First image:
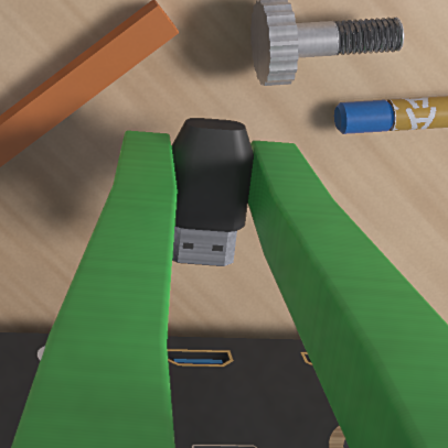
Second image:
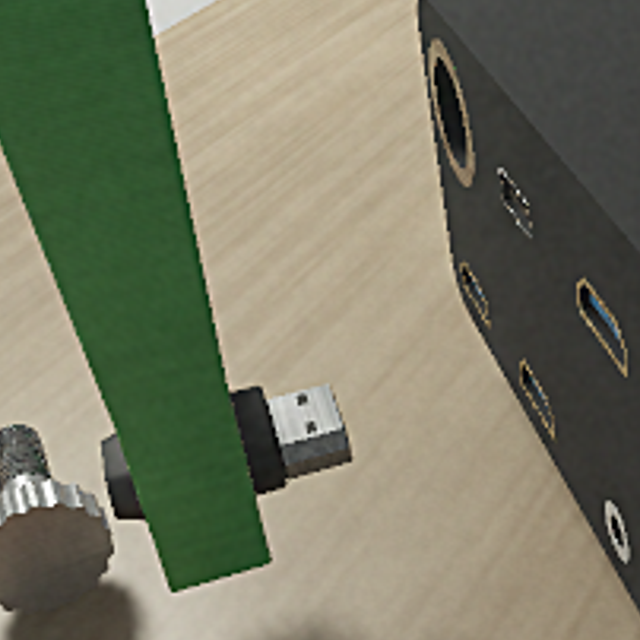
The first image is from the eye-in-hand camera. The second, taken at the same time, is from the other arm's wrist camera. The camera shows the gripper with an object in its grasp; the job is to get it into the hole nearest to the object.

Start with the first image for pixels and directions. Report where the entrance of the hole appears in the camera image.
(198, 358)
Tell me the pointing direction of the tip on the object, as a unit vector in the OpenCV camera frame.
[-0.08, 0.96, 0.27]
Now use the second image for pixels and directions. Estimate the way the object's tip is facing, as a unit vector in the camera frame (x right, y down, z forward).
[0.92, -0.24, 0.30]
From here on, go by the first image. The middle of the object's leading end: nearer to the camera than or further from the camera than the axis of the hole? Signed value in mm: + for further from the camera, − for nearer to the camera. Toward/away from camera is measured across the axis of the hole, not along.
-9.5
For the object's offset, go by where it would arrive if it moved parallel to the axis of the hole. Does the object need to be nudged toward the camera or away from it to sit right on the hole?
Away from it
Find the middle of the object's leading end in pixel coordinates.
(200, 260)
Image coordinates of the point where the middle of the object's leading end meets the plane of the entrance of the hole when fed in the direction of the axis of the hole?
(186, 380)
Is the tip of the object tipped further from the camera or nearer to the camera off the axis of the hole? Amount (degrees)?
0°
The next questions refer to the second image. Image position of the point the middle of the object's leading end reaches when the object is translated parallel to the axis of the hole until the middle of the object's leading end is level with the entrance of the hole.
(540, 362)
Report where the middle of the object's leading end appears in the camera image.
(340, 417)
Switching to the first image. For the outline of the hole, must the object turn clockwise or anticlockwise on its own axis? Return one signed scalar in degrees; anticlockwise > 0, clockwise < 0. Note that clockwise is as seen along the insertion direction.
+5
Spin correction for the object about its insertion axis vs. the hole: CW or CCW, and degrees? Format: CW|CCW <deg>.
CCW 5
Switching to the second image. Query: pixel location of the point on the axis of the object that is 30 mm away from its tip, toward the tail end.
(114, 478)
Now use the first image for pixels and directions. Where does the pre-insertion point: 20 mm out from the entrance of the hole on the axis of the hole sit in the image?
(207, 280)
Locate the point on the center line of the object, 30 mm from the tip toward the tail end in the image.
(214, 127)
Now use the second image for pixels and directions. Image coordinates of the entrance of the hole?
(536, 395)
